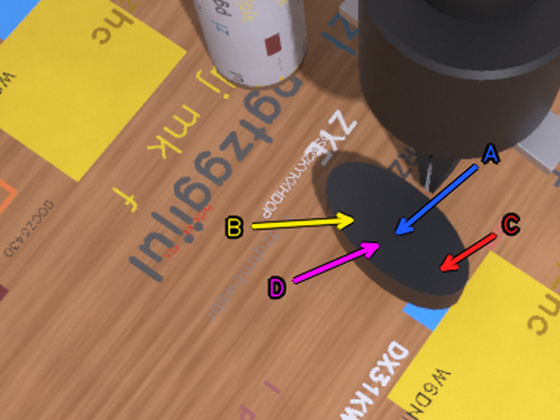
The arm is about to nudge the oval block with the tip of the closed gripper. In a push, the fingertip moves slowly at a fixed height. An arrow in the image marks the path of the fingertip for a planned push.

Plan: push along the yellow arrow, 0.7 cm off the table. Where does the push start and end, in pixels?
From [253, 226] to [351, 220]

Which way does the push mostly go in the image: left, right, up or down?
right

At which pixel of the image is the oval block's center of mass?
[395, 236]

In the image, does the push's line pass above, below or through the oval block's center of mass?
Above it

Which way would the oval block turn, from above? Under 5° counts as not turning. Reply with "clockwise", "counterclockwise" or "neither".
clockwise
